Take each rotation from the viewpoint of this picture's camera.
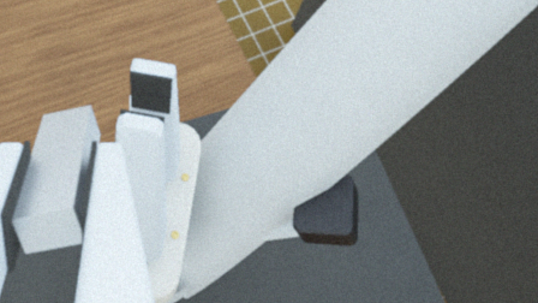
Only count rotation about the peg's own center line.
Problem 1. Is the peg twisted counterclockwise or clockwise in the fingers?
counterclockwise
